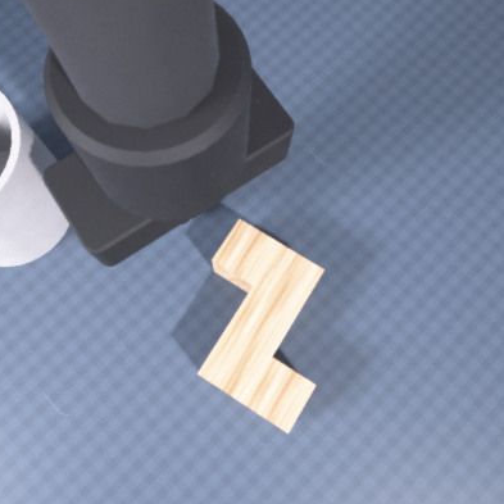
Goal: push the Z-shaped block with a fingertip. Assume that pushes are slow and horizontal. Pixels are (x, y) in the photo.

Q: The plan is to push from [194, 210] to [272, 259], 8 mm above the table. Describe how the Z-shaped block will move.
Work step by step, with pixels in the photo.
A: In the photo, it goes mostly right.
The center of mass is at [260, 323].
The push's line passes above the center of mass.
Pushing right, above the center of mass, turns it clockwise.
Answer: It slides, and turns clockwise by about 20° (seen from above).
